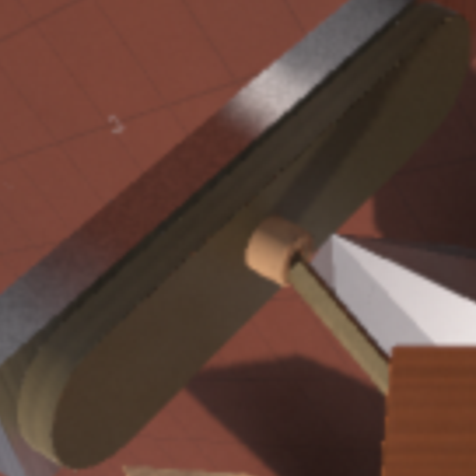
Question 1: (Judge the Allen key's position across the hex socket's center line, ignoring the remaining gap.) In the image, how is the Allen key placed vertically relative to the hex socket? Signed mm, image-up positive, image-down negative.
-1.0 mm
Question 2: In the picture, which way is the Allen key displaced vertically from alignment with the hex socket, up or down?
Down
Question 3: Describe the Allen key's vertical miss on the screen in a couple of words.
Too far down
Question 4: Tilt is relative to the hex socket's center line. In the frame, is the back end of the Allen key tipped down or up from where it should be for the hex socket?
down
